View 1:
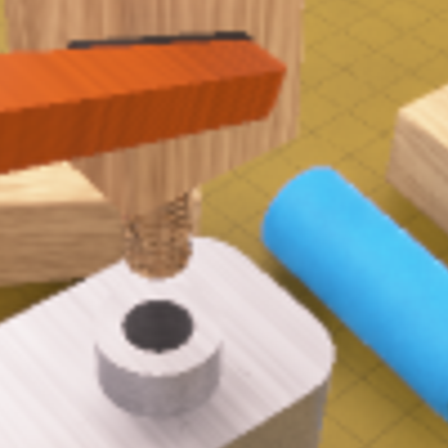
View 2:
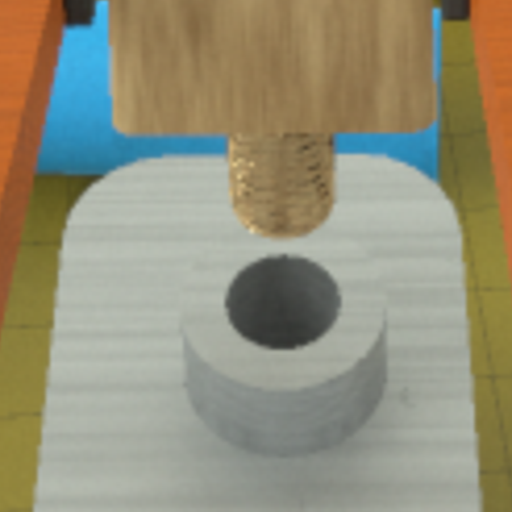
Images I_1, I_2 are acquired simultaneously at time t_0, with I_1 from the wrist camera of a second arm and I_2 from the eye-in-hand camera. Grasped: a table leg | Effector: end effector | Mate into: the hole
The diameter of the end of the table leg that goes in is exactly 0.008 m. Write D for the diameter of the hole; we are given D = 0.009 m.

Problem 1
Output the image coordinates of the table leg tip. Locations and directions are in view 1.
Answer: [157, 257]

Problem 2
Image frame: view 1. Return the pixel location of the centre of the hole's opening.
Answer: [158, 325]

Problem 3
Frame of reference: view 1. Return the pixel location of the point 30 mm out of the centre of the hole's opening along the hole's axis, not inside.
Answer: [154, 125]

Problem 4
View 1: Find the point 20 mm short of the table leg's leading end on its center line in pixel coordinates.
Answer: [154, 111]

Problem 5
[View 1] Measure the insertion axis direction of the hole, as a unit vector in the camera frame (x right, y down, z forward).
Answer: [-0.02, 0.60, 0.80]

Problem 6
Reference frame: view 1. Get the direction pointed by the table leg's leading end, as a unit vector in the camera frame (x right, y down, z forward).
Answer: [-0.02, 0.60, 0.80]

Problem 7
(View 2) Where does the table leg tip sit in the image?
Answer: [283, 199]

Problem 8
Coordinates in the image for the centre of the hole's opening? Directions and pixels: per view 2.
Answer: [283, 301]

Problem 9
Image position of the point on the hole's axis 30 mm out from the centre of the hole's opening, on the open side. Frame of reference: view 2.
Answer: [271, 25]

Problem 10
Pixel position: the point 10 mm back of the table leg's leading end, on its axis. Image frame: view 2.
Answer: [279, 107]

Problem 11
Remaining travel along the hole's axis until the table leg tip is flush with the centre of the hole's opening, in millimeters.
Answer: 11.9 mm

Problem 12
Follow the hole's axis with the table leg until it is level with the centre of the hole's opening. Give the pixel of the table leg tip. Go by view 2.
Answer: [287, 302]

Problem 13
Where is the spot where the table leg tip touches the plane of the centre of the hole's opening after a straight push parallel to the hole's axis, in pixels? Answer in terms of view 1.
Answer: [158, 327]

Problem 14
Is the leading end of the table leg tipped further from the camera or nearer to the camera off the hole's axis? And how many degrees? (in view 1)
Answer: 0.0°

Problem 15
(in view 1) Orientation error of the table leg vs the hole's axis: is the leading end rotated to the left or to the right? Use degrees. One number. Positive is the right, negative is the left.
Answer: 0.0

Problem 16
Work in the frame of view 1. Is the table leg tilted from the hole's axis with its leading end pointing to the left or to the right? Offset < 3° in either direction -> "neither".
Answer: neither

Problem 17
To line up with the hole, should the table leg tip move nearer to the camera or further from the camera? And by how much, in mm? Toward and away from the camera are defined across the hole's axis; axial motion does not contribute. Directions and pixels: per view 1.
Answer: 0.4 mm further
